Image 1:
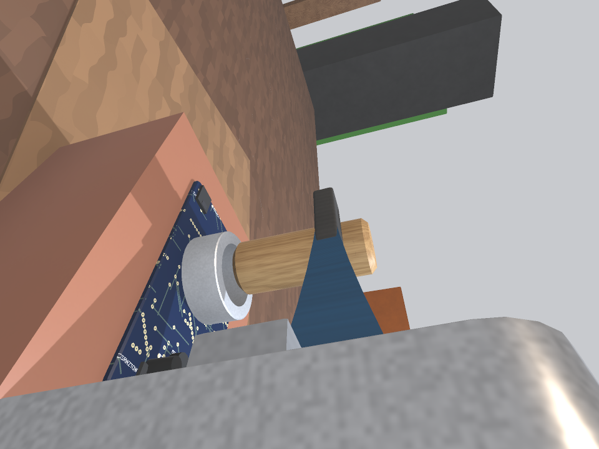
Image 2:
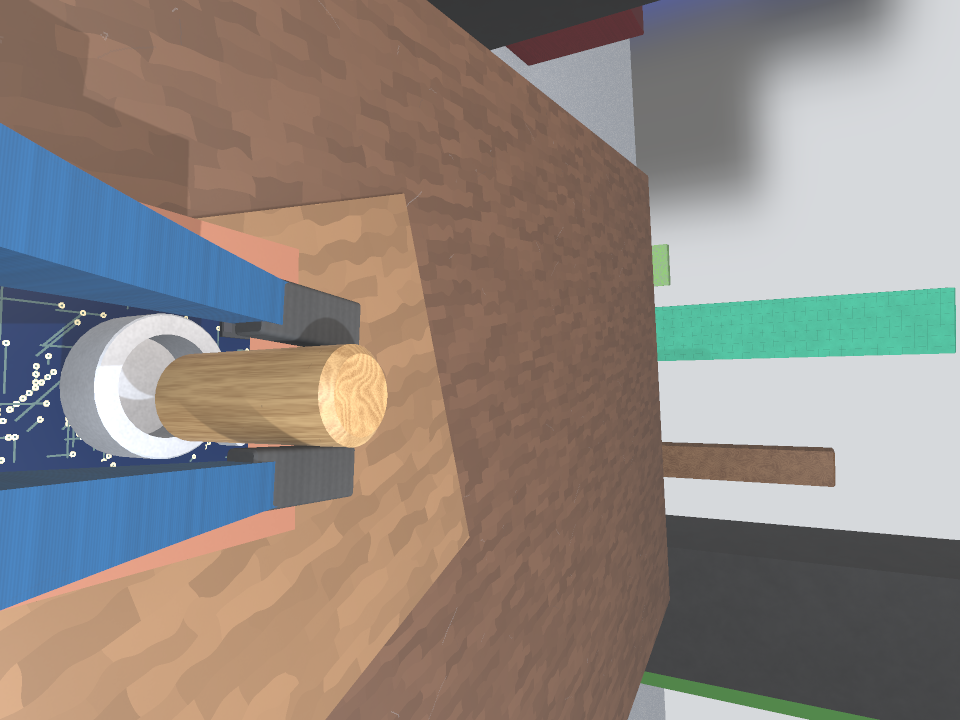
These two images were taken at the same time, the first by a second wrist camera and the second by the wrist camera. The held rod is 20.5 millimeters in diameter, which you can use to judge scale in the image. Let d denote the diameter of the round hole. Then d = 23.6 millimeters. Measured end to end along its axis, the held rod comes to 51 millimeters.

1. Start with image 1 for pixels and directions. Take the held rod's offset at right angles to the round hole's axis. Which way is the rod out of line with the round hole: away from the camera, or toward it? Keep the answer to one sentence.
It is out of line away from the camera.
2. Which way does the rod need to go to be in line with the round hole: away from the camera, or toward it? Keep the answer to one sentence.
It needs to go toward the camera.
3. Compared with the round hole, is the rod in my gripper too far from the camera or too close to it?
It's too far from the camera.
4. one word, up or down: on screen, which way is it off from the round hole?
up
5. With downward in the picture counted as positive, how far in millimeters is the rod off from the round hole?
-1.7 mm
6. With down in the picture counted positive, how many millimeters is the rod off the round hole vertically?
-1.7 mm
